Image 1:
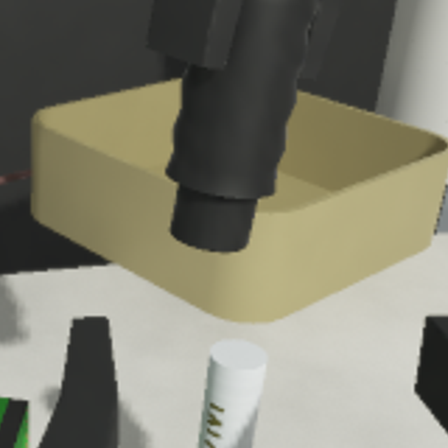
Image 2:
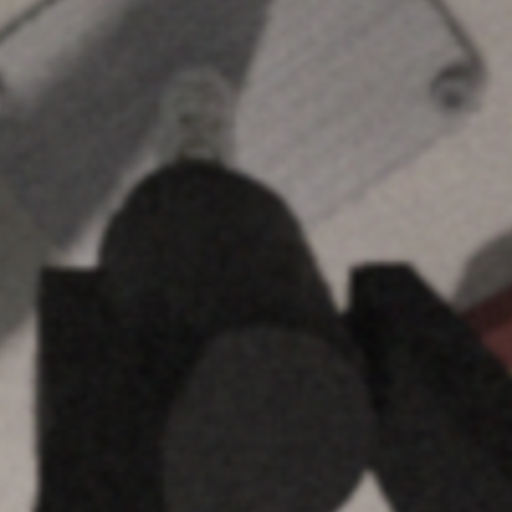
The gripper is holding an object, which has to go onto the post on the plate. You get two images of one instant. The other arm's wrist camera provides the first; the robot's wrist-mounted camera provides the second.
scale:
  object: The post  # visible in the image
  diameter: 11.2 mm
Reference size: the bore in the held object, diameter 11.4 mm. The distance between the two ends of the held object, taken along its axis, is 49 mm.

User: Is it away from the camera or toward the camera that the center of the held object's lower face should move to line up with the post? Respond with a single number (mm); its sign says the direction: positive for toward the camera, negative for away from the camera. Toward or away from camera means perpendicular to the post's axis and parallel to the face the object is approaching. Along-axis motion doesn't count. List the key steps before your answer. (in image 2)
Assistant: Image 2: leading end at (189, 228), post at (190, 254)
Image 1: leading end at (208, 238), post at (238, 354)
Let g be the gap along the axis, d the offset away from image 2's camera, and s the offset to the right in image 2
s ≈ -0.3 mm
In image 2 it looks -2.7 mm out along the axis: 0.36 g + 0.93 d = -2.7
In image 1 it looks 21.2 mm out along the axis: 0.85 g - 0.31 d + 0.42 s = 21.2
Solving: g = 21.1 mm, d = -11.1 mm
Answer: -11.1

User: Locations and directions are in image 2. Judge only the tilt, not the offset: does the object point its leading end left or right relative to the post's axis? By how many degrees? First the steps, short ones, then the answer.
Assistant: Leading end at (189, 228)
30 mm back along its center line: (225, 345)
If it were straight, that would be at (181, 346)
The difference has a component of 43.8 px right
At about 11.43 px/mm, that's 43.8 / 11.43 = 3.8 mm
Its rear end leans asin(3.8 / 30) = 7° that way, so its leading end points left
Answer: Left, 7°
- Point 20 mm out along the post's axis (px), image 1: (252, 263)
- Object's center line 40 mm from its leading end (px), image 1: (251, 26)
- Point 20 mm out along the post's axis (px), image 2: (186, 322)
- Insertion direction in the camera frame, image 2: [0.19, -0.34, 0.92]
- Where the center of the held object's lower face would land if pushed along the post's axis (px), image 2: (193, 164)
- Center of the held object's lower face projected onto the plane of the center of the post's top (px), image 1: (197, 331)

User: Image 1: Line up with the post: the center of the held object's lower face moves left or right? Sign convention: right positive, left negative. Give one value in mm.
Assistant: 8.7

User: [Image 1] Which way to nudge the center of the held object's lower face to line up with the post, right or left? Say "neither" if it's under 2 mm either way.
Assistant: Right
